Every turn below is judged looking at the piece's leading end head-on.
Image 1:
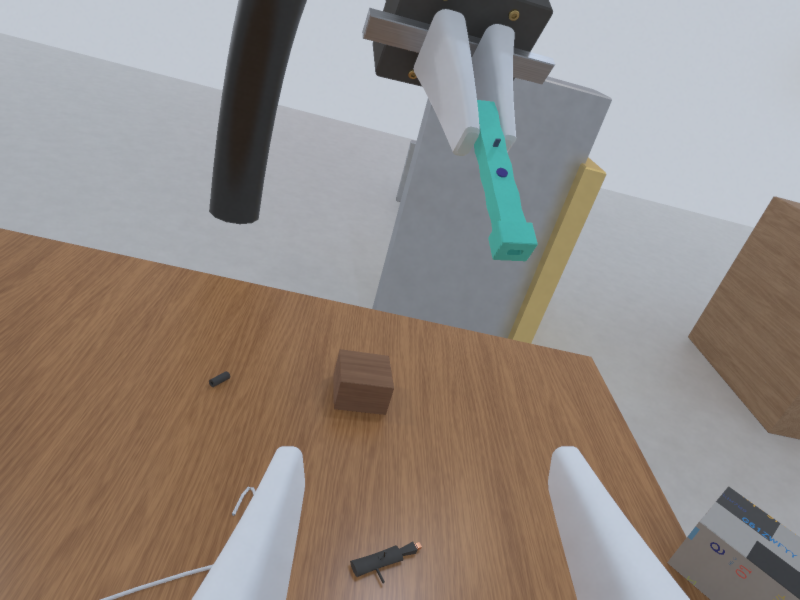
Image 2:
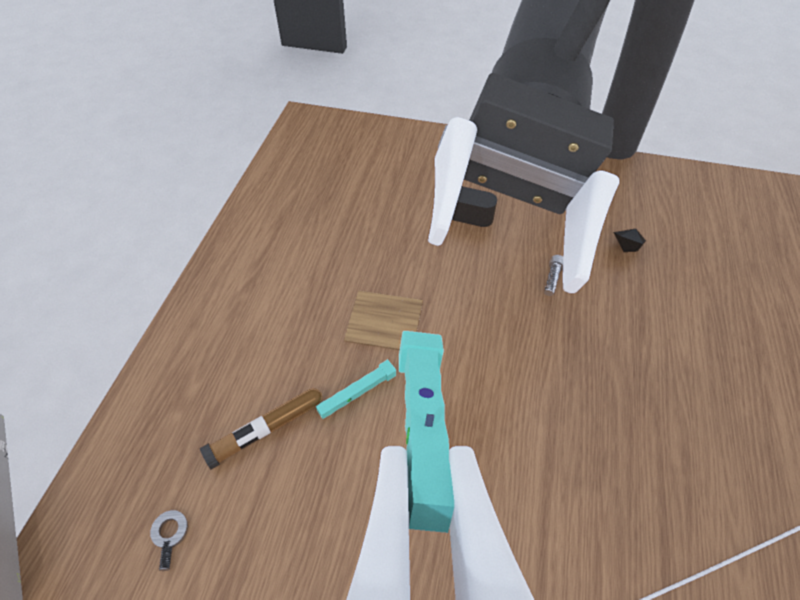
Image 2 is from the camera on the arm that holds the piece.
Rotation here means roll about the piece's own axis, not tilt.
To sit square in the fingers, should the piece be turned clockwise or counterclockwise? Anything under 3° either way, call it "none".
Clockwise
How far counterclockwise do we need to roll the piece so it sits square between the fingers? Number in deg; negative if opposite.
-8
